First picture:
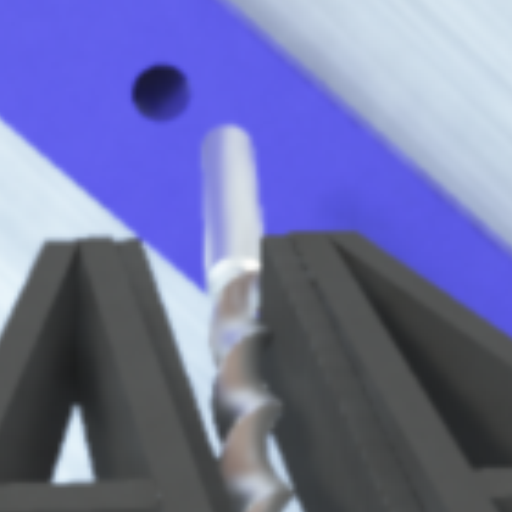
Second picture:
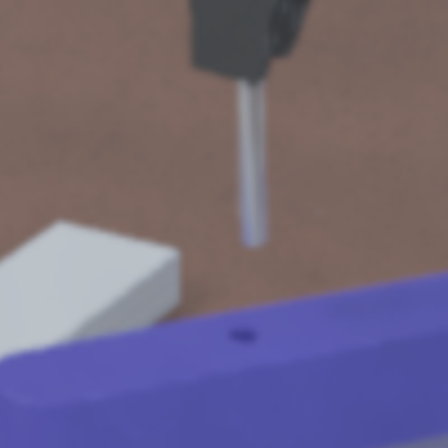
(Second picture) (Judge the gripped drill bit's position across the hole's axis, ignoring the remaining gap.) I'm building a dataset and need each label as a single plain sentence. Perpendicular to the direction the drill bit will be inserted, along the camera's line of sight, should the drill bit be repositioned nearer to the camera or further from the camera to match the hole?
It should be repositioned nearer to the camera.
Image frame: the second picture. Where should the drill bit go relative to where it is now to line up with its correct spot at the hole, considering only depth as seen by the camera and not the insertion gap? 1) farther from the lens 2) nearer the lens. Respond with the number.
2
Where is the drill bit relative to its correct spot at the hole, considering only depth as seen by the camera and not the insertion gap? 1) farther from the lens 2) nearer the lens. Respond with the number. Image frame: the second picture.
1
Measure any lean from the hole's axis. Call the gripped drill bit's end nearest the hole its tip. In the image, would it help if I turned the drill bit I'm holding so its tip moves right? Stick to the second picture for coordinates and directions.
No
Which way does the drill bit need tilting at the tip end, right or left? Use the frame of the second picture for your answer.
Left
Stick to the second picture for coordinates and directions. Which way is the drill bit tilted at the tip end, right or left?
Right
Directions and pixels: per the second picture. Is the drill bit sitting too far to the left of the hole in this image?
No
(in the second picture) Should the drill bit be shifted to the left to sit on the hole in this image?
Yes
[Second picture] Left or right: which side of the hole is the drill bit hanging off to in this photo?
right
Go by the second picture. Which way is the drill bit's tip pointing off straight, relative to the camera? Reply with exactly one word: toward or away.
away
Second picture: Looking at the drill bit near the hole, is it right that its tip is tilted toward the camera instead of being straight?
No
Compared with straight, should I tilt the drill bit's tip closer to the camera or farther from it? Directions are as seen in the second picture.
Closer to the camera.
